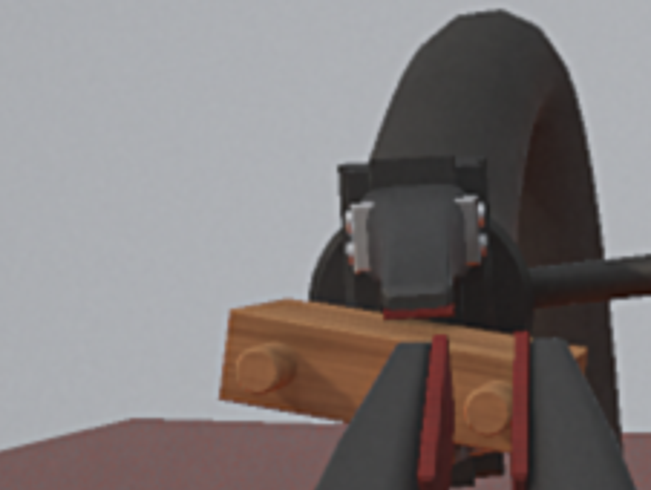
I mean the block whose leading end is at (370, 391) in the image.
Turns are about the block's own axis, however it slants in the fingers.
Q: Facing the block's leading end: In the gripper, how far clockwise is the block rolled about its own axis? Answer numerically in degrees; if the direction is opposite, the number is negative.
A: 11.7

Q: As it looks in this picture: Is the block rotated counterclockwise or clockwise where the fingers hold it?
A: Clockwise
